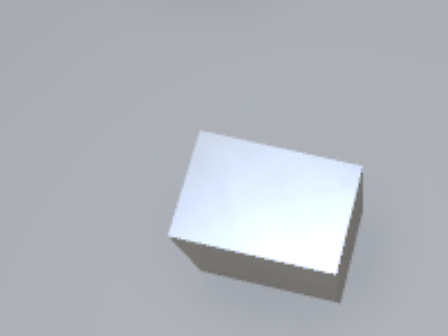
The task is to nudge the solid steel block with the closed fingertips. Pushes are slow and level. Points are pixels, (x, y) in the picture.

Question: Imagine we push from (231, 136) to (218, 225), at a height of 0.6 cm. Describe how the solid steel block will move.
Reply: It slides, and turns counterclockwise by about 40° (seen from above).
